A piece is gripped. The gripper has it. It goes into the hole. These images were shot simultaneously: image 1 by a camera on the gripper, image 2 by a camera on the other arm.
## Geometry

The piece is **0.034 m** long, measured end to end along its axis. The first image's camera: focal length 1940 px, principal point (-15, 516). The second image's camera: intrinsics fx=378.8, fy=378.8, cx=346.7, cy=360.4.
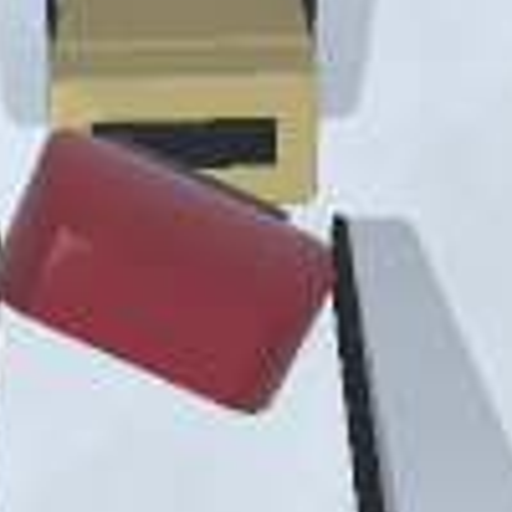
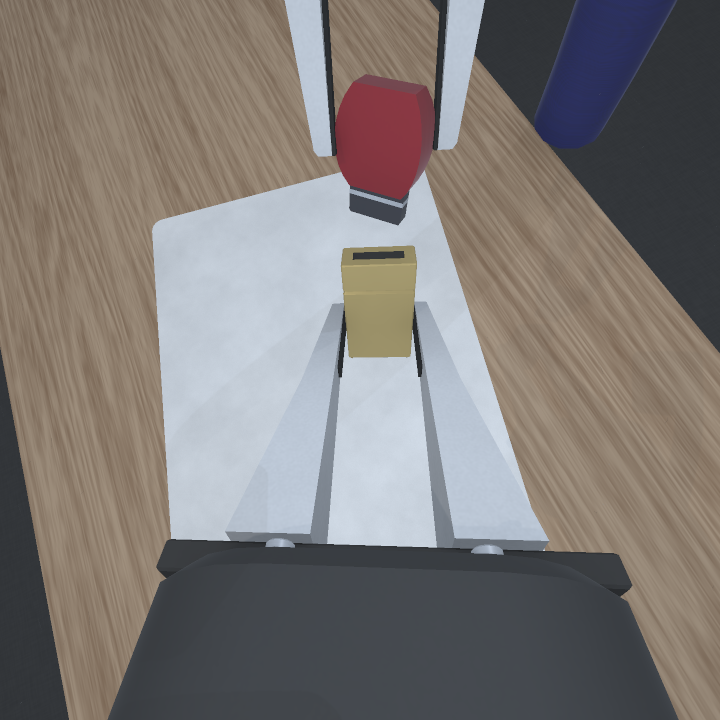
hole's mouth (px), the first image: (182, 144)
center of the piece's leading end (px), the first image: (189, 193)
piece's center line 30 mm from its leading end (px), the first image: (151, 303)
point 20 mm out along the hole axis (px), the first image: (185, 228)
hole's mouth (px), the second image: (378, 255)
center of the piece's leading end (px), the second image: (376, 214)
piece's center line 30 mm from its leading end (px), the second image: (388, 101)
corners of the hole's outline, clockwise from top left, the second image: (353, 252), (403, 250), (404, 258), (352, 259)
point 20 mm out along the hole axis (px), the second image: (377, 194)
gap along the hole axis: 14.1 mm
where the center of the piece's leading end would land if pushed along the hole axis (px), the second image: (377, 256)
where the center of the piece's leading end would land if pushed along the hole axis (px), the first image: (187, 135)

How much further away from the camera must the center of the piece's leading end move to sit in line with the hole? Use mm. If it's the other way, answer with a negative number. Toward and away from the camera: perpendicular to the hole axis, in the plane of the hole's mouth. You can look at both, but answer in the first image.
0.8

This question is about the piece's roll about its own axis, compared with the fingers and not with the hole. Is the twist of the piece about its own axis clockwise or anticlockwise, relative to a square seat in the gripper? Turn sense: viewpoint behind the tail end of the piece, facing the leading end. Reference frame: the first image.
clockwise

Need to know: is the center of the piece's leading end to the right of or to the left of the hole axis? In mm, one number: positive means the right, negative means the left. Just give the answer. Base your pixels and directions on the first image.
0.4

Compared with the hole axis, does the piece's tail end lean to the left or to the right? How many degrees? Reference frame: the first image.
left, 6°

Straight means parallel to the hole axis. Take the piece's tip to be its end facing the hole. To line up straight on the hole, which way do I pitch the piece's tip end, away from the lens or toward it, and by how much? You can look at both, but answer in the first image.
Toward the lens, 7°

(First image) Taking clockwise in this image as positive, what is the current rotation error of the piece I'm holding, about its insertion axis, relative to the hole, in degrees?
+24°

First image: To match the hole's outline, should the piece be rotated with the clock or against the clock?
against
